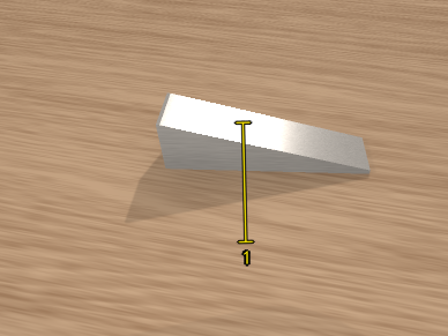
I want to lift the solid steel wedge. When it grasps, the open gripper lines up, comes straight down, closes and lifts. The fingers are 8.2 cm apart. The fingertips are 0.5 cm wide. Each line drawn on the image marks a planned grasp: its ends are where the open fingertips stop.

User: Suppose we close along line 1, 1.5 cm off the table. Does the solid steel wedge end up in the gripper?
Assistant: No
